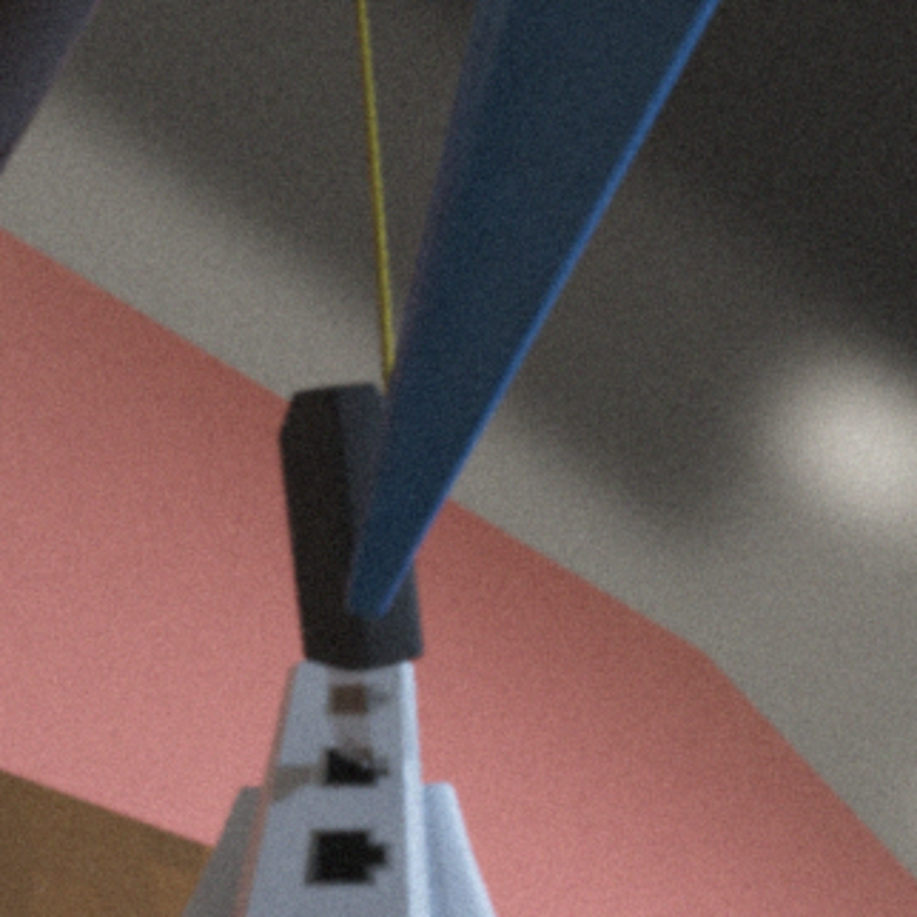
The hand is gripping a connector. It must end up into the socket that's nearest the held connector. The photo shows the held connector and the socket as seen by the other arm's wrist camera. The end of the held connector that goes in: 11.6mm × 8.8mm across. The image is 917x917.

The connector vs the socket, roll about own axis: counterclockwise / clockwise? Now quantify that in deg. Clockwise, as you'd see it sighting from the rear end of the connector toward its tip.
32 degrees counterclockwise
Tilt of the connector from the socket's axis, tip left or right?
right
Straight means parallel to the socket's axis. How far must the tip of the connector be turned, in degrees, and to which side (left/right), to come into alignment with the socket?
5 degrees, left
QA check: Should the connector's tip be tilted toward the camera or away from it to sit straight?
The tip should be tilted 9° away from the camera.
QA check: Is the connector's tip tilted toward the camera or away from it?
The tip is tilted 9° toward the camera.
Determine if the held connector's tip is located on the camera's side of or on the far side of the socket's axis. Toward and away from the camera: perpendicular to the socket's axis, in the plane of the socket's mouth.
camera's side
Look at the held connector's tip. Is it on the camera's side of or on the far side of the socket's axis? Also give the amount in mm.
3 mm to the camera's side
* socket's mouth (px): [348, 766]
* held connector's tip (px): [374, 758]
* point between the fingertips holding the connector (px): [362, 582]
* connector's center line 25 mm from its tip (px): [355, 591]
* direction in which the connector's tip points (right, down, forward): [0.11, 0.99, 0.10]
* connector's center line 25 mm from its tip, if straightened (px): [369, 596]
